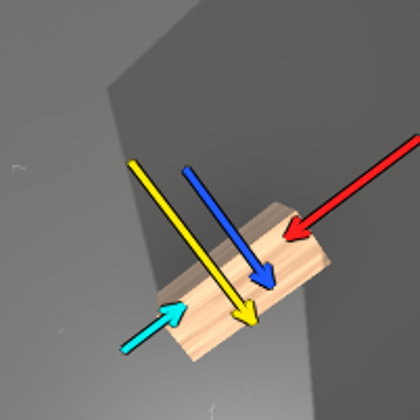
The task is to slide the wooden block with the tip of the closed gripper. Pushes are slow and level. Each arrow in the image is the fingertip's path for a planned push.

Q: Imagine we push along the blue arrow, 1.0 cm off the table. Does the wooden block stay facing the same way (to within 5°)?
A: No.
